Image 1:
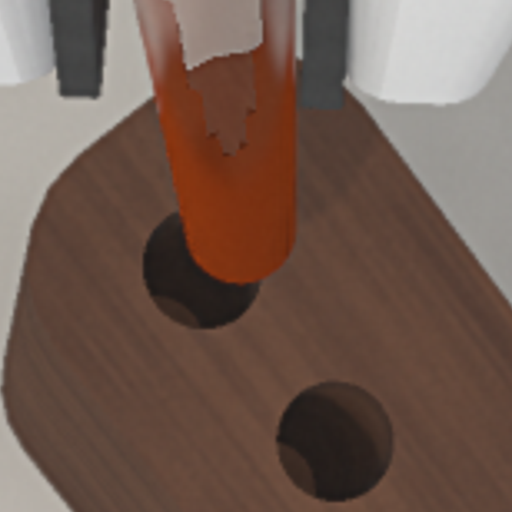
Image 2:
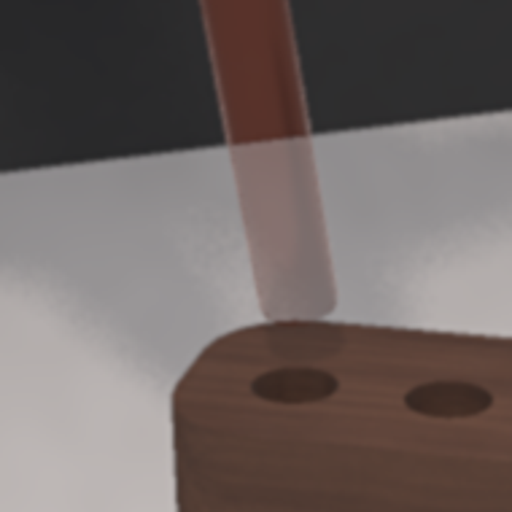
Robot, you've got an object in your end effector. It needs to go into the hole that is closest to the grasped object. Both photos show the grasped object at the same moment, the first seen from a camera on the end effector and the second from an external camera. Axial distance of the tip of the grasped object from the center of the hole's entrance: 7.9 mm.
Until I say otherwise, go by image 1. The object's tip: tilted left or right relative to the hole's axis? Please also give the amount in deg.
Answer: 9 degrees right

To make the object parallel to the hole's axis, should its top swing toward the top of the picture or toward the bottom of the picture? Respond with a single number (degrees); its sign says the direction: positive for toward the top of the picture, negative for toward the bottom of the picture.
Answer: -1

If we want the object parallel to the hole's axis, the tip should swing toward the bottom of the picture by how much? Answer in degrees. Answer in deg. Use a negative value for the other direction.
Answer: -1

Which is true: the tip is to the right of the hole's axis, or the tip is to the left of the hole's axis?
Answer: right

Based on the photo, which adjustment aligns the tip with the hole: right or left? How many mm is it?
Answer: 1.9 mm left

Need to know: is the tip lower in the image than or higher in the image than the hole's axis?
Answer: higher
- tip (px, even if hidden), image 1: x=241, y=228
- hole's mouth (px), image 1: x=202, y=267
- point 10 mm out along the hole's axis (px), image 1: x=218, y=241
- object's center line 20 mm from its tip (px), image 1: x=233, y=158
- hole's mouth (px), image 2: x=294, y=385
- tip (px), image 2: x=300, y=308
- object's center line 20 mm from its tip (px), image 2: x=268, y=135
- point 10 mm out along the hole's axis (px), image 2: x=292, y=298
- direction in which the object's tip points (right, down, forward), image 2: [0.10, 0.87, 0.48]
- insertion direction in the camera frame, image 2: [-0.03, 0.92, 0.40]
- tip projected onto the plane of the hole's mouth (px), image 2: x=301, y=376
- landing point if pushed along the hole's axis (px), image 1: x=227, y=250
